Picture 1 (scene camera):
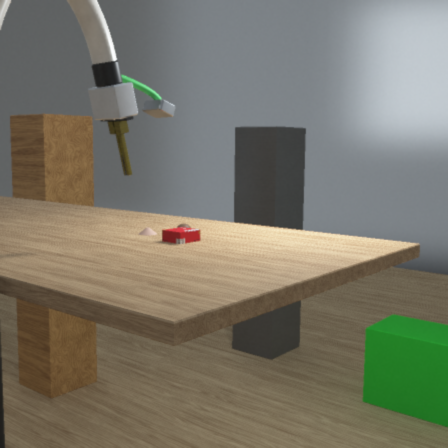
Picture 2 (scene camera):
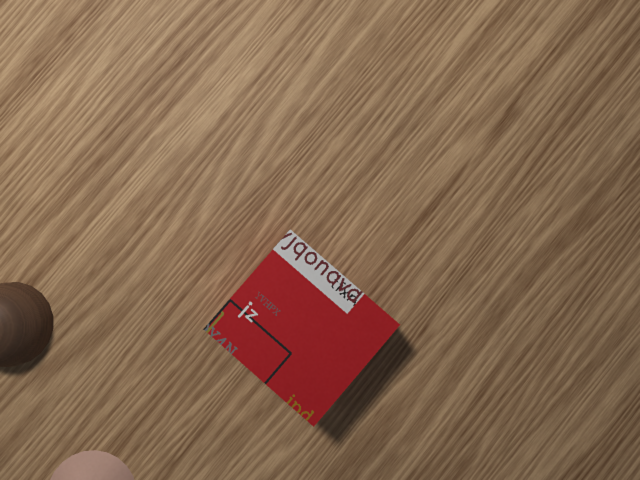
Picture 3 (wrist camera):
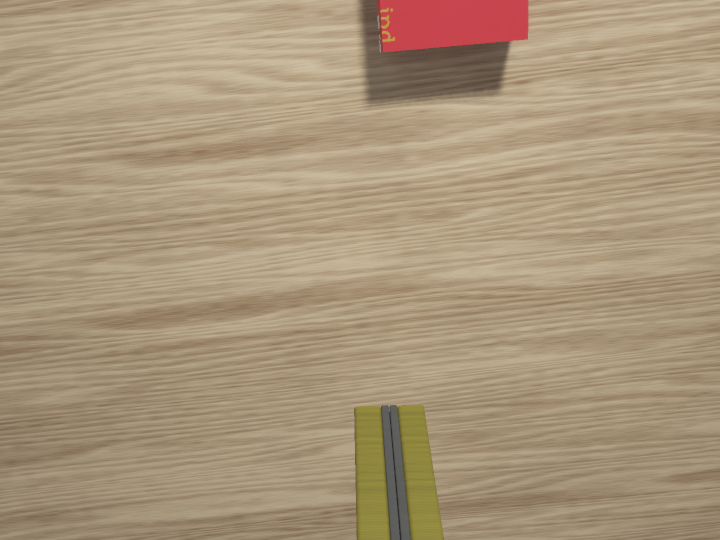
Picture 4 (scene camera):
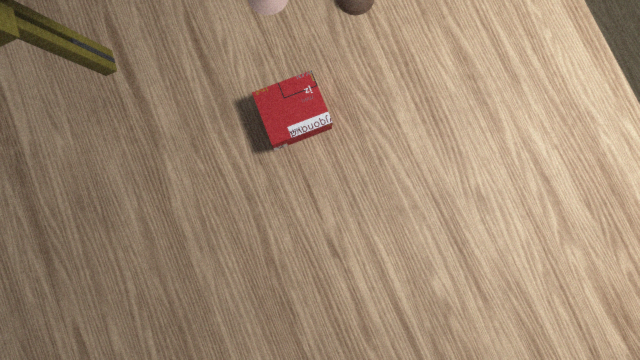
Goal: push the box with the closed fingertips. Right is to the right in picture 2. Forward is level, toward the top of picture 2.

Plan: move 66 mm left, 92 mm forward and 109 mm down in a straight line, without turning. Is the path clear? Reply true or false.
true
